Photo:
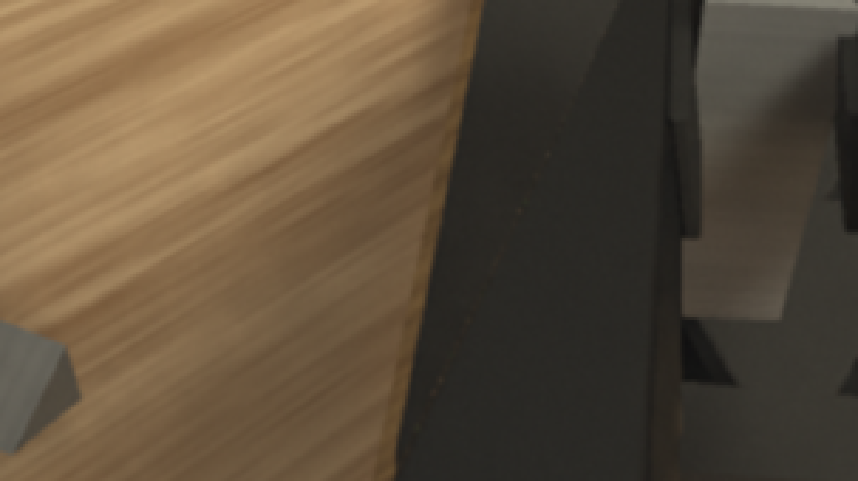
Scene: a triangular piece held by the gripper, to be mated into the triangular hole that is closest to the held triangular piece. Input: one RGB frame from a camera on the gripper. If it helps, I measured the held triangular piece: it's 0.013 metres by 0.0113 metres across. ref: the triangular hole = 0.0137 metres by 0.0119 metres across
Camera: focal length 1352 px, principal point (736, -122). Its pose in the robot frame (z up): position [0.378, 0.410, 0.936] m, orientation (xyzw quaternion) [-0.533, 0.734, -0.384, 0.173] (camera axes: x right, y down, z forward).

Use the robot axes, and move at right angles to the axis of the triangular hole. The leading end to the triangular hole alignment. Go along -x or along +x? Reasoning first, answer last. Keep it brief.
Move right ≈ -2.7 mm, along [-0.56, -0.83, 0.00]
Move farther from the camera ≈ 1.0 mm, along [0.83, -0.56, 0.00]
x: -2.7 × -0.56 + 1.0 × 0.83 = 2.3 mm
Final answer: +x
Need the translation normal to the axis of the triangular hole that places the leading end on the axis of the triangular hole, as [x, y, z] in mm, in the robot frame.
[2.3, 1.6, 0.0]
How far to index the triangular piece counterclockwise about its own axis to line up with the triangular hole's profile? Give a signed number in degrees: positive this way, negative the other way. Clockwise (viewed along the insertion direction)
-1
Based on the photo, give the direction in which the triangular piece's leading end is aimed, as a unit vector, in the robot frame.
[0.05, -0.08, -1.00]
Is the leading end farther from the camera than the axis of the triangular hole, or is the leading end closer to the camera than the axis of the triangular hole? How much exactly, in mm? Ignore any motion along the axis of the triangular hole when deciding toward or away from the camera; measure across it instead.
1.0 mm closer
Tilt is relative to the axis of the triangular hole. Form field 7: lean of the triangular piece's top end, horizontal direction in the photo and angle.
Left, 2°
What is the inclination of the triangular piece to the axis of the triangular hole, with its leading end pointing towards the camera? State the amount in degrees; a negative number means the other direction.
-5
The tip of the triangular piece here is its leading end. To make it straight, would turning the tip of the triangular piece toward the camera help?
Yes
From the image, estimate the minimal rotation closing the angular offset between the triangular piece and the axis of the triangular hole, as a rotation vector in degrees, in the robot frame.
[5, 3, 0]
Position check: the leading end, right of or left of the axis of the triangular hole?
right
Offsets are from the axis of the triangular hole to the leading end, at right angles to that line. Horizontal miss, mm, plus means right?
2.7 mm
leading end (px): (721, 286)
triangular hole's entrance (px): (681, 348)
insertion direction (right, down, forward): [-0.16, 0.75, 0.65]
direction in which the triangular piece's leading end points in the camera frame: [-0.10, 0.70, 0.71]
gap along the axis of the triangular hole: 16.5 mm
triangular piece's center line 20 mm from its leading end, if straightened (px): (750, 178)
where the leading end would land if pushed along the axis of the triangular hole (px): (700, 362)
